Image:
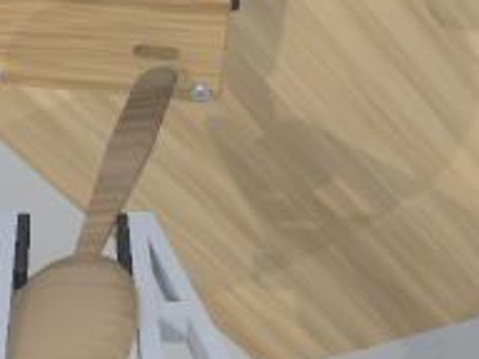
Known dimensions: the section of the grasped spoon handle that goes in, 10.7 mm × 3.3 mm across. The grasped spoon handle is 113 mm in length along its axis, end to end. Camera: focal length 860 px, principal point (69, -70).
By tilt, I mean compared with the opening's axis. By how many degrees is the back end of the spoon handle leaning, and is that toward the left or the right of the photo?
8°, toward the left.

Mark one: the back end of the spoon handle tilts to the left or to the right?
left

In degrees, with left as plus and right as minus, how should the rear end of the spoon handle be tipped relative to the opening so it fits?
-8°

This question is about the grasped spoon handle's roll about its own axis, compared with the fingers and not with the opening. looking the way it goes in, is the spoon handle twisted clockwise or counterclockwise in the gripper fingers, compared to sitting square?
counterclockwise

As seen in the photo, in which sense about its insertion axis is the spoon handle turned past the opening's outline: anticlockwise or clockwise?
anticlockwise

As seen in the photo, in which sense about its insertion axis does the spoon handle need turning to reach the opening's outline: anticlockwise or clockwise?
clockwise

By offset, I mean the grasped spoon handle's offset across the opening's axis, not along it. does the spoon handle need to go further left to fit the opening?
yes

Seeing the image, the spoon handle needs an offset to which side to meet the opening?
The left

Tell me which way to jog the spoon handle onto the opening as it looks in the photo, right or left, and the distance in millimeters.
Left, 1.3 millimeters

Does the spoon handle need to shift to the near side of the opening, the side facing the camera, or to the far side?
near

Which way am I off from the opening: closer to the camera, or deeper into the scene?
Deeper into the scene.

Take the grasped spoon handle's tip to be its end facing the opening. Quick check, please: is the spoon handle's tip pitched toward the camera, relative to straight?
No
